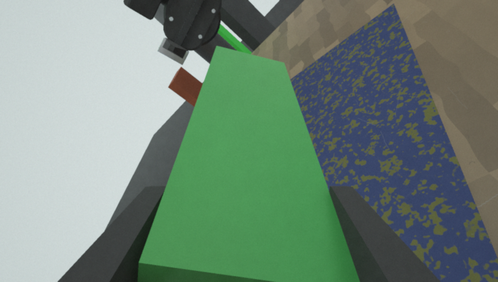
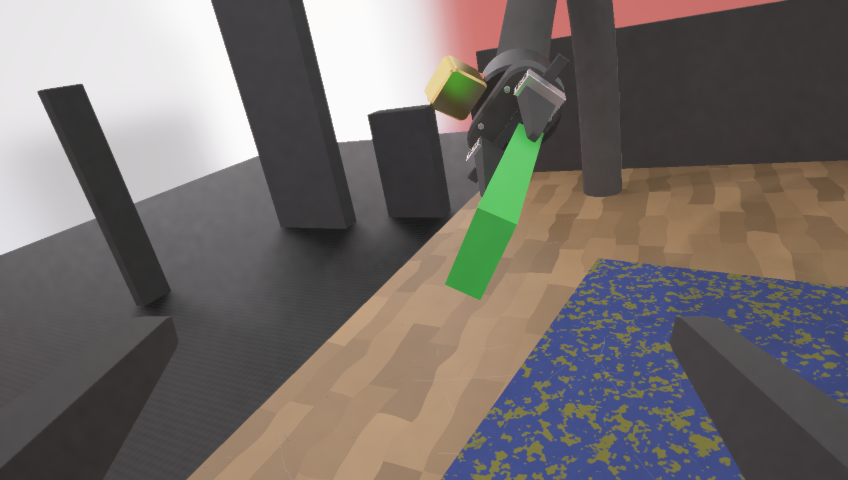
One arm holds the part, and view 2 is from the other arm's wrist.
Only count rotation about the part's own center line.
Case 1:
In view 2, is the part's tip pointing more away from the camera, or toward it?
Toward
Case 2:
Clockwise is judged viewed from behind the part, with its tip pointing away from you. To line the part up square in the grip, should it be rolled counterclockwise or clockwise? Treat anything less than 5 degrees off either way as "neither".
Counterclockwise
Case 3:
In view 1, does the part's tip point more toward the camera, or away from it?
Away
